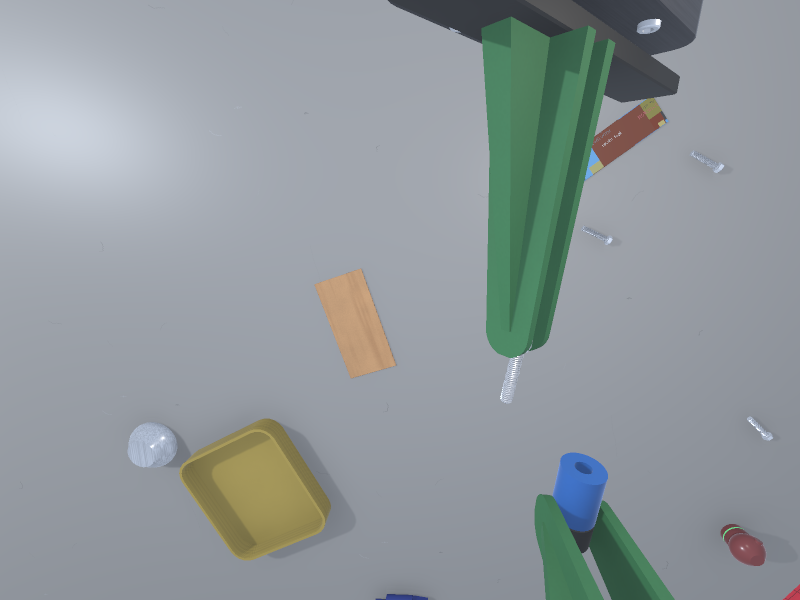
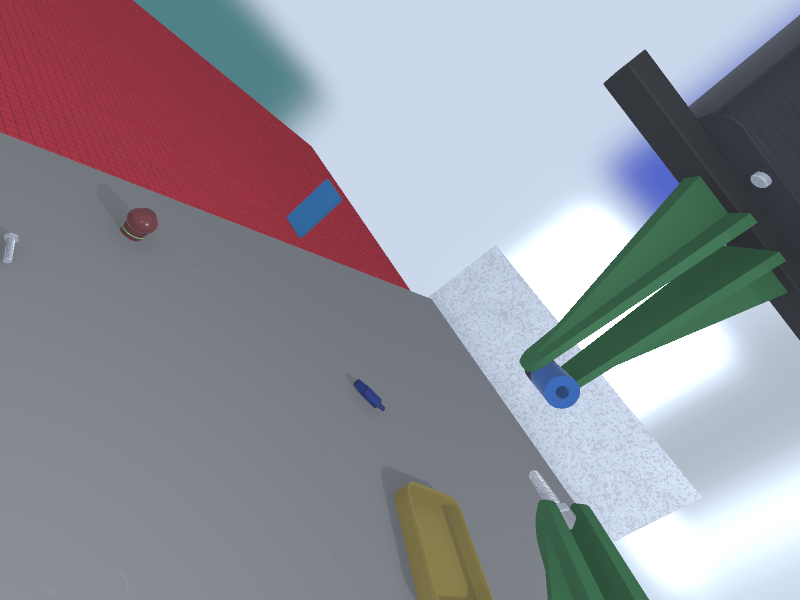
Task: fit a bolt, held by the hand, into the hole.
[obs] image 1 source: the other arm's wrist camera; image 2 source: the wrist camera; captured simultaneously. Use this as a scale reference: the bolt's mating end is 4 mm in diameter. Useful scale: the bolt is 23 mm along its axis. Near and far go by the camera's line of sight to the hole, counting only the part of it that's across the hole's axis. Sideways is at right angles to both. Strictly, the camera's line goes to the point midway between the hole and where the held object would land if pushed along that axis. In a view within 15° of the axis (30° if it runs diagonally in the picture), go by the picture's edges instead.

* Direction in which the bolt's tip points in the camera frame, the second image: [-0.01, -0.08, 1.00]
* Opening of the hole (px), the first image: (583, 467)
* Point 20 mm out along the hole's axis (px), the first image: (600, 402)
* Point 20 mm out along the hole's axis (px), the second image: (589, 421)
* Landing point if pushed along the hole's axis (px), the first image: (504, 406)
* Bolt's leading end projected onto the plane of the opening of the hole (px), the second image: (531, 470)
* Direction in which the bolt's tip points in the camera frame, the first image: [-0.08, 0.91, 0.41]
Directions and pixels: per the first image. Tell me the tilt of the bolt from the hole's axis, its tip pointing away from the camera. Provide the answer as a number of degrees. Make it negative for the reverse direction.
5
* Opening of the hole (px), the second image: (562, 392)
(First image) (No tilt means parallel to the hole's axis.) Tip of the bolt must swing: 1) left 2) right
2
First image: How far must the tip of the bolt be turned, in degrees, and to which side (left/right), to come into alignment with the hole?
4 degrees, right
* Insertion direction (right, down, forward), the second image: [0.04, -0.17, 0.98]
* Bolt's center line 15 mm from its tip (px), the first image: (515, 361)
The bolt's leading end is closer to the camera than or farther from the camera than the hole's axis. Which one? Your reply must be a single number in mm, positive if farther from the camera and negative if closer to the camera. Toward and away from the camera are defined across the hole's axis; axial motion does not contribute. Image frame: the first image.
17.9
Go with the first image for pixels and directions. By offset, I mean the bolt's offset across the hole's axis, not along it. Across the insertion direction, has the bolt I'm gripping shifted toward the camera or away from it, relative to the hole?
It has shifted away from the camera.
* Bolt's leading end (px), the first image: (506, 399)
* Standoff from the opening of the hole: 2.7 mm
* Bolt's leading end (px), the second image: (534, 475)
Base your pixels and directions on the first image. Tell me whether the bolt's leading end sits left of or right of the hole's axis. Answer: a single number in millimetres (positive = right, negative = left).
-23.9
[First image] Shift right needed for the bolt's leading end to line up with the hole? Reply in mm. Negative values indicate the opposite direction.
23.9
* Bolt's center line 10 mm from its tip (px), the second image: (546, 492)
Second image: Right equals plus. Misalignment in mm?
-22.9 mm
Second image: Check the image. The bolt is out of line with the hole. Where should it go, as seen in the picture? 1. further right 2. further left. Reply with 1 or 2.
1
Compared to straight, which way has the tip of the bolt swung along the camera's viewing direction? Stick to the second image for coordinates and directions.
Away from the camera
